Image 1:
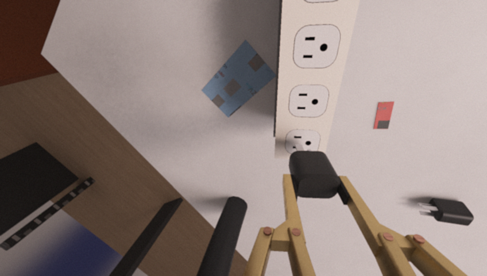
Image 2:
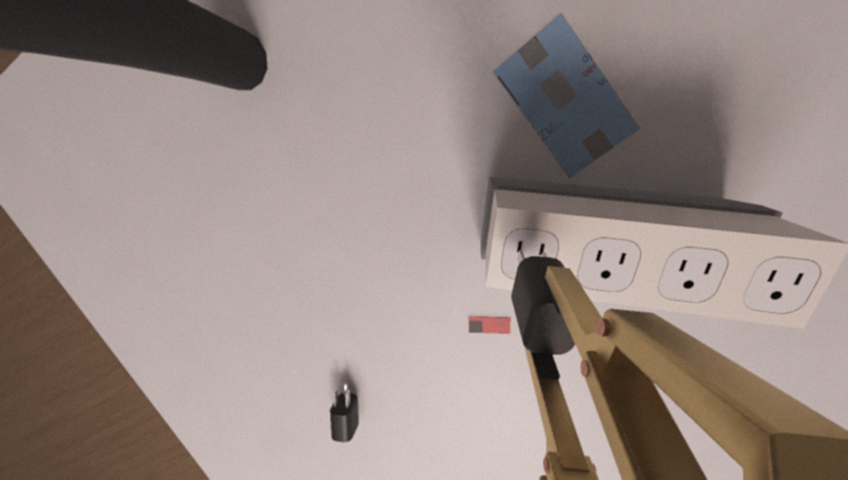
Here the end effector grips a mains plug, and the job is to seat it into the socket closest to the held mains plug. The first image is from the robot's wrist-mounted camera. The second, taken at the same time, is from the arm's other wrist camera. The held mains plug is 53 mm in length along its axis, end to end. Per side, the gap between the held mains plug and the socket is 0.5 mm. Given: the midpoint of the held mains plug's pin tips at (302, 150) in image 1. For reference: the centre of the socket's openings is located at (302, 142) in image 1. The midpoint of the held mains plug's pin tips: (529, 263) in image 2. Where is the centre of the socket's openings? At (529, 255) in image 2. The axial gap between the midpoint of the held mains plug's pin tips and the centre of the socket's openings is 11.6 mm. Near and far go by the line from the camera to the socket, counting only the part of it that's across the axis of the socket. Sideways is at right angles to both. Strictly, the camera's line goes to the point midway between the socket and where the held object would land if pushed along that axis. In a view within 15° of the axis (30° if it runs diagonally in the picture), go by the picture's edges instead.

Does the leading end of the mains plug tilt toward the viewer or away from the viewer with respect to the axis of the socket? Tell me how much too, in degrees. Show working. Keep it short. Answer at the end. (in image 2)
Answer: If it were straight, the mains plug would be seen about 26° from end-on
It's seen about 33° from end-on
Its back end leans 33 - 26 = 7° away from the viewer, so its leading end points toward the viewer
=> Toward, 7 degrees
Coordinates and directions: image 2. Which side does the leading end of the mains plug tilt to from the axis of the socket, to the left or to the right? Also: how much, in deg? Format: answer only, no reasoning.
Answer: Left, 3 degrees
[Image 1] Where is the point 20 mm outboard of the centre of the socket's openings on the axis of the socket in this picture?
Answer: (303, 154)
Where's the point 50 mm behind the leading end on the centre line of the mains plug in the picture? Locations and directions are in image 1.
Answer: (316, 185)
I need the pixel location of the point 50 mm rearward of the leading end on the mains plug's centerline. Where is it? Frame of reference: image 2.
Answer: (553, 324)
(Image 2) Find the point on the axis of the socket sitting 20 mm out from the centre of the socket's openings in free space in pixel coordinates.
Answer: (533, 270)
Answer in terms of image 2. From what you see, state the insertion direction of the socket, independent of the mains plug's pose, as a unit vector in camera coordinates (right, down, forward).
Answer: [0.16, -0.35, 0.92]
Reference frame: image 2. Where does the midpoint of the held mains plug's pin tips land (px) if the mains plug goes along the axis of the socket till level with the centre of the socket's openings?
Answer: (526, 255)
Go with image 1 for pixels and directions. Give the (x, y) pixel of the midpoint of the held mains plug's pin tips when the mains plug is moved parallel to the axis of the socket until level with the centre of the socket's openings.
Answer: (301, 144)
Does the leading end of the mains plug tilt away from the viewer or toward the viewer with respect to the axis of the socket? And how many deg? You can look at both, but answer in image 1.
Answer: Away, 4 degrees
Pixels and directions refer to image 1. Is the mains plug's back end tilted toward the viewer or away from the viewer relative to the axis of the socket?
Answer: Toward
